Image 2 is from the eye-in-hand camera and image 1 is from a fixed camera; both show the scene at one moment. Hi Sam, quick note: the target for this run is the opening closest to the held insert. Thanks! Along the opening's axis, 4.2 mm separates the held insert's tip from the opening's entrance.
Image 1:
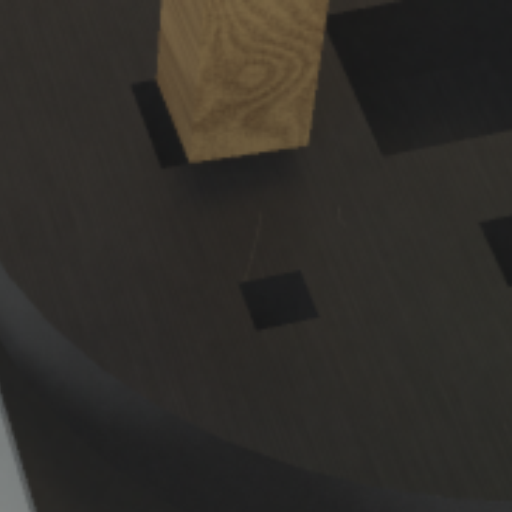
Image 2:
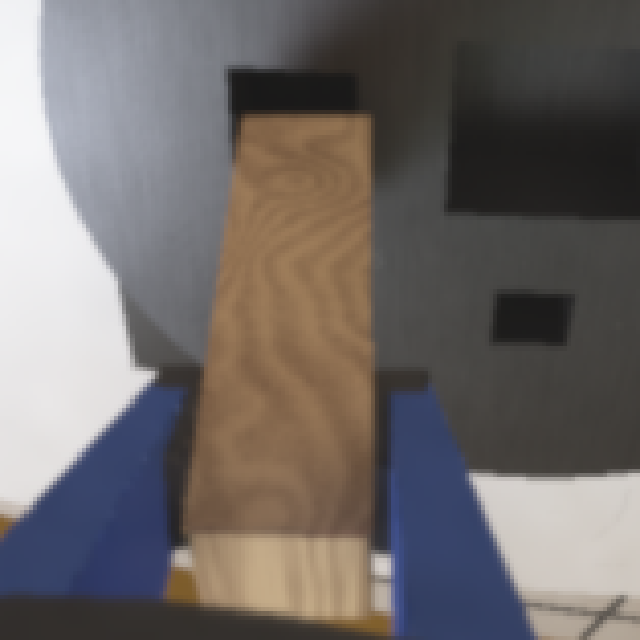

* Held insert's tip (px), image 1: [231, 115]
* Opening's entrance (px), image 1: [205, 114]
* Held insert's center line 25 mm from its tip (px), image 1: [242, 6]
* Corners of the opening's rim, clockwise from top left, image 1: [129, 84], [247, 61], [281, 144], [161, 169]
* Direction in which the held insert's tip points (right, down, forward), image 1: [-0.08, 0.53, 0.84]
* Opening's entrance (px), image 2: [292, 123]
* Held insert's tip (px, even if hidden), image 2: [308, 163]
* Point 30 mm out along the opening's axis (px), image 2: [267, 230]
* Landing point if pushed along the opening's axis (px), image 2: [311, 149]
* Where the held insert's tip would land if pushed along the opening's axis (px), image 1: [231, 132]
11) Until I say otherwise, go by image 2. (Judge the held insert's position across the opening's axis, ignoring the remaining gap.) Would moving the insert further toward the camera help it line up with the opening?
Yes
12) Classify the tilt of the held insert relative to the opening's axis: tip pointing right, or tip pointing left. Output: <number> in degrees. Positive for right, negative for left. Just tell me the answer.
-5
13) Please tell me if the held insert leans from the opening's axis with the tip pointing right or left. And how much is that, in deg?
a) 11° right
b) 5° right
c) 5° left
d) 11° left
c
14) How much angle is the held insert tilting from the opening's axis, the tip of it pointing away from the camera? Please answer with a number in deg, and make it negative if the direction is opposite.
1
